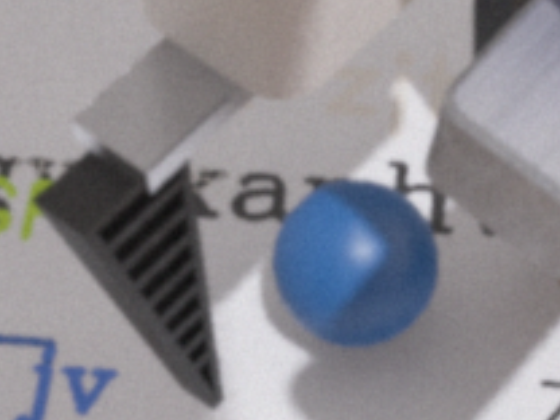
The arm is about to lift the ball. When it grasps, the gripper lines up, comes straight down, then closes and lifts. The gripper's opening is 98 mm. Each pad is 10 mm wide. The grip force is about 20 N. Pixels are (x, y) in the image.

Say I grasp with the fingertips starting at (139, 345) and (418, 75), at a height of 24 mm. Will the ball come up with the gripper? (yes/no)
no
